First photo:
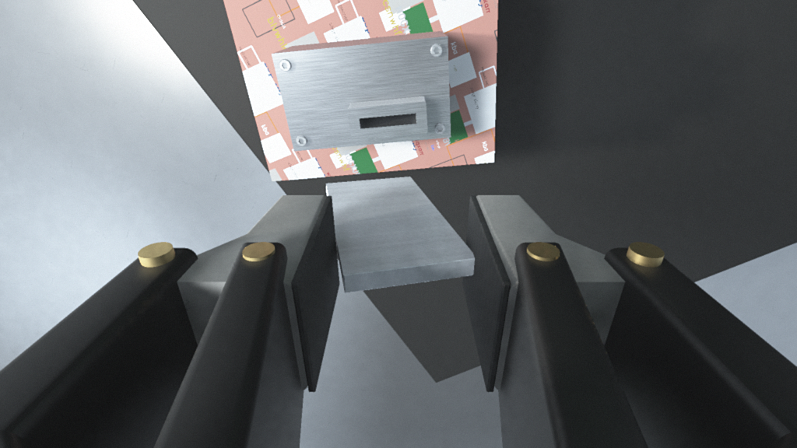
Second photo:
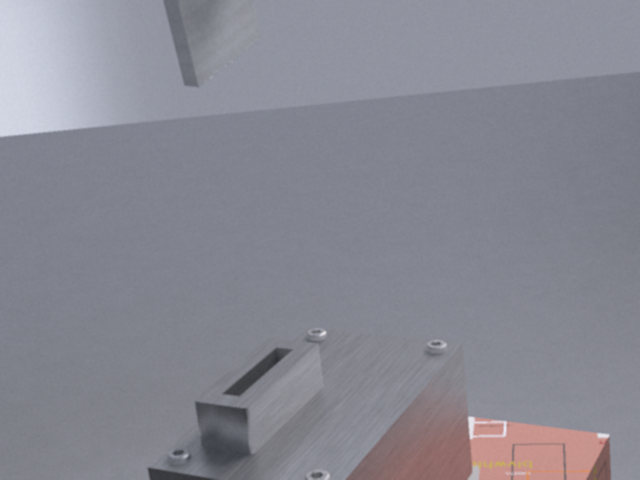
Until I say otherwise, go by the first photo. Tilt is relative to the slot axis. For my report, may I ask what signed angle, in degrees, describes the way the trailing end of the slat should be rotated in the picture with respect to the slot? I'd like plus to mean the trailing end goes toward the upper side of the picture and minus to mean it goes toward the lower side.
-4°
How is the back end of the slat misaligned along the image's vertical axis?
Tilted up
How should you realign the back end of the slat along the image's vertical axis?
Tilt it down
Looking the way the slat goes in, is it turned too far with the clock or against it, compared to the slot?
With it
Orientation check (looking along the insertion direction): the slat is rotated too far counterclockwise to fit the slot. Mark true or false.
False
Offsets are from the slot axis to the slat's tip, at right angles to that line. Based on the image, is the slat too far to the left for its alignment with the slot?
Yes
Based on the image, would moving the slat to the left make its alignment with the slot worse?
Yes
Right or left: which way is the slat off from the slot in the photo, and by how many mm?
Left, 3.7 mm
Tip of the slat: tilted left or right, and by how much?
Left by 13°
